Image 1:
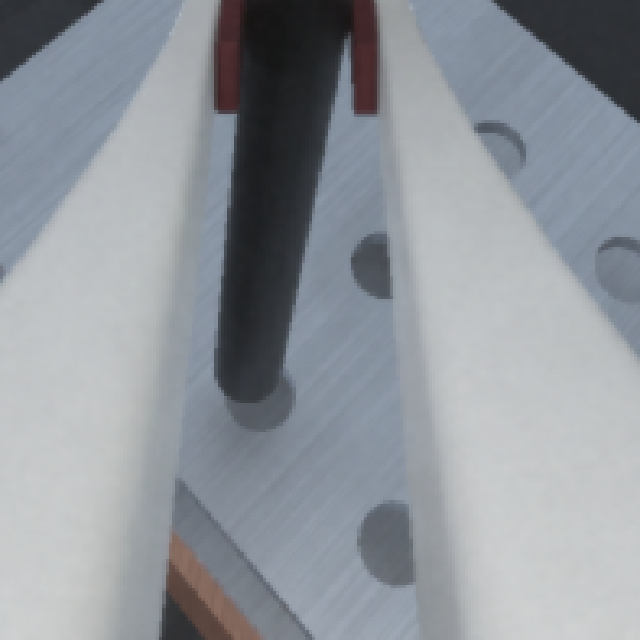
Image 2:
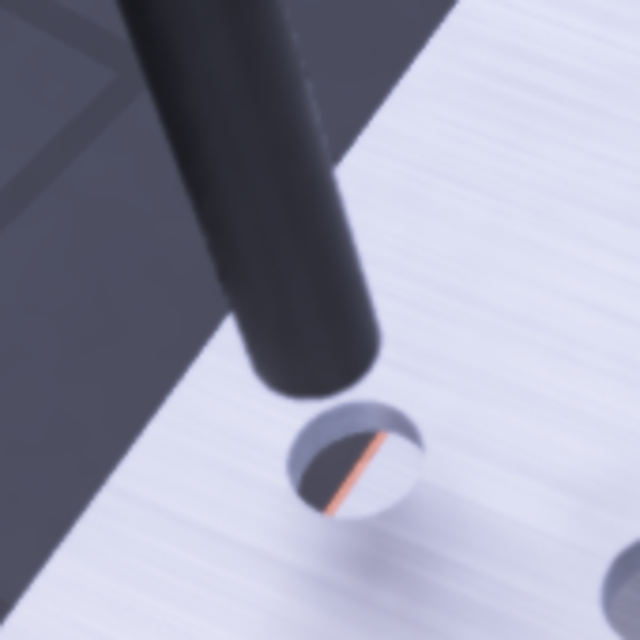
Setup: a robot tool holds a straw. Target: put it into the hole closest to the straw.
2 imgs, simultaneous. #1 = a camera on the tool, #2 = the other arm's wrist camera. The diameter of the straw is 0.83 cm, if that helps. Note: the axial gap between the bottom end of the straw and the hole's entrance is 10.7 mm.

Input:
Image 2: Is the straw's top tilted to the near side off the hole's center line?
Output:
Yes

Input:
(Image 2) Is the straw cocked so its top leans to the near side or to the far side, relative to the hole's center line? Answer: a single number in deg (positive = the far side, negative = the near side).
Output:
-2

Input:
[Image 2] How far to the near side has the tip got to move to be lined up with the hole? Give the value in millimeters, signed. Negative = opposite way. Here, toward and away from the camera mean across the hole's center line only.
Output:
+1.7

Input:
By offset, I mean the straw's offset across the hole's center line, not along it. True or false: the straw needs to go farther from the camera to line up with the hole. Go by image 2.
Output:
False

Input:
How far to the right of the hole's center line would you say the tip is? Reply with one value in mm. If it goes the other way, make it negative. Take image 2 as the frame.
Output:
-0.2

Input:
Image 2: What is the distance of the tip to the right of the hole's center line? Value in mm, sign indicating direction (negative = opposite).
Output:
-0.2

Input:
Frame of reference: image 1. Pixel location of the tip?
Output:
(247, 366)

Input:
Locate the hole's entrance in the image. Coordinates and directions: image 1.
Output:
(260, 393)

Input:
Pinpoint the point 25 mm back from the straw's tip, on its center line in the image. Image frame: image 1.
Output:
(258, 290)

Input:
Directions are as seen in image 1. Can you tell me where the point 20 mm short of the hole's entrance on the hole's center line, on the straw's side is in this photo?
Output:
(263, 338)

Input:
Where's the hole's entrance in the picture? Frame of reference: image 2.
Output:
(355, 458)

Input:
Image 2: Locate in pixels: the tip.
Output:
(315, 344)

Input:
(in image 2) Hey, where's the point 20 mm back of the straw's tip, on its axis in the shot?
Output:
(251, 151)

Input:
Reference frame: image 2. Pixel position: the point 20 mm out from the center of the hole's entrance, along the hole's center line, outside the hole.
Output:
(296, 275)

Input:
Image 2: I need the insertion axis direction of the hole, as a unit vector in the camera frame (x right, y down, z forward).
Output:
[0.05, 0.55, 0.83]

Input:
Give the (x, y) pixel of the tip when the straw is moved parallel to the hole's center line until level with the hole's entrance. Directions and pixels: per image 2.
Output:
(346, 438)

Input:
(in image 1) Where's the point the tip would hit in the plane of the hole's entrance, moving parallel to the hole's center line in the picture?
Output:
(246, 395)

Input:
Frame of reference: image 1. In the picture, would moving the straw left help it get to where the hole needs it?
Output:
No

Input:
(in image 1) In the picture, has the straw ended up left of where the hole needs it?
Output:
Yes
